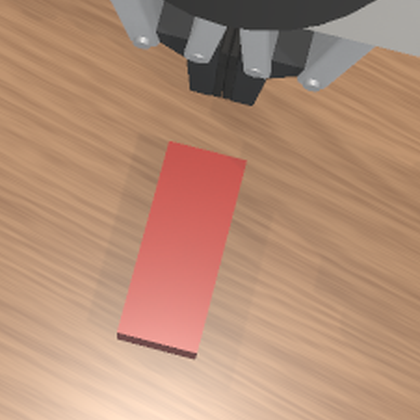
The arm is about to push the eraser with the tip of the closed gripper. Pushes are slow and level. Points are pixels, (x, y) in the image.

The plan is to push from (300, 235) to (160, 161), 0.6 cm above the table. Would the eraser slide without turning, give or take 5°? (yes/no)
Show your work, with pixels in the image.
In the image, it goes mostly left.
The center of mass is at (182, 250).
The push's line passes above the center of mass.
Pushing left, above the center of mass, turns it counterclockwise.
Answer: no
